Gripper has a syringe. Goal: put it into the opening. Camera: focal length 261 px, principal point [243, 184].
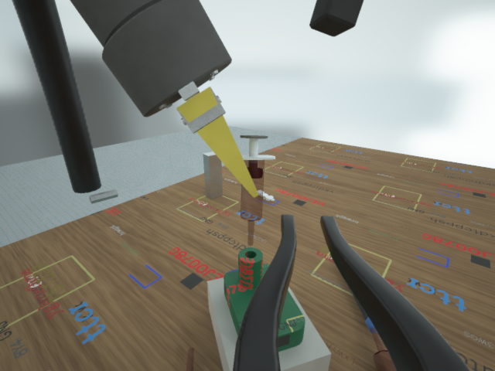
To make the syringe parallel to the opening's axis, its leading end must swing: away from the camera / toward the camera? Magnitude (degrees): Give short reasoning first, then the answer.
Leading end at [250, 244]
50 mm back along its center line: [252, 184]
If it were straight, that would be at [251, 187]
The difference has a component of 4.8 px away from the camera
At about 0.53 px/mm, that's 4.8 / 0.53 = 9.1 mm
Its back end leans asin(9.1 / 50) = 10° that way, so its leading end points toward the camera
Final answer: away, 10°
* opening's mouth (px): [250, 254]
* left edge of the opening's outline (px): [245, 254]
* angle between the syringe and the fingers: 34°
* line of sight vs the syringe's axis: 64°
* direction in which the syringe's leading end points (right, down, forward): [-0.03, 0.98, 0.22]
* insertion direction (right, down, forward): [0.00, 0.92, 0.39]
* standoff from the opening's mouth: 8.2 mm
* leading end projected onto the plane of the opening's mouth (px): [250, 253]
